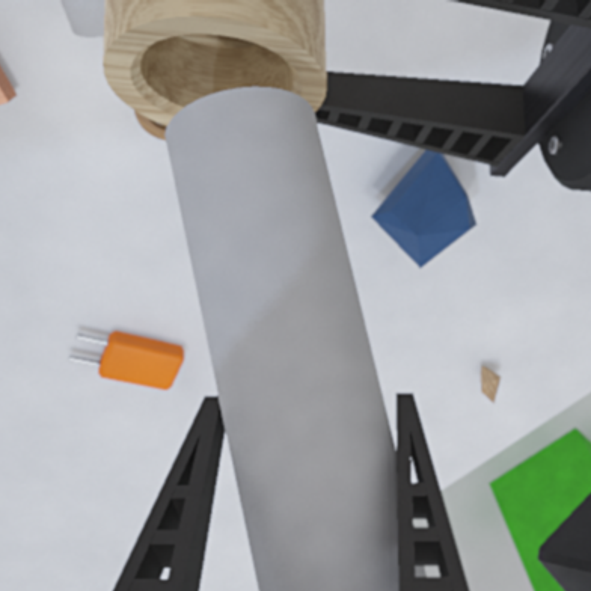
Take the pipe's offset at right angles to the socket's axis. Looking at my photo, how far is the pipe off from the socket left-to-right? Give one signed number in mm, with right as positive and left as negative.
+5 mm

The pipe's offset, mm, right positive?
5 mm

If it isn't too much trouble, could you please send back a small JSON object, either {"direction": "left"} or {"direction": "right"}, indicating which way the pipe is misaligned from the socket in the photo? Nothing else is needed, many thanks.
{"direction": "right"}

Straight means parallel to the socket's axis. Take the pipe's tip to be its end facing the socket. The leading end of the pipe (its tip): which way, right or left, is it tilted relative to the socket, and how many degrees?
Left, 11.6°

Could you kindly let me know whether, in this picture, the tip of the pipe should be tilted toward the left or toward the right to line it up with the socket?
The tip should be tilted toward the right.

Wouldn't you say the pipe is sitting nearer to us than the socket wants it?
Yes

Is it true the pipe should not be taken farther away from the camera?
No

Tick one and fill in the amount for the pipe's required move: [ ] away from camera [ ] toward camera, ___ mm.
Away from camera, 7 mm
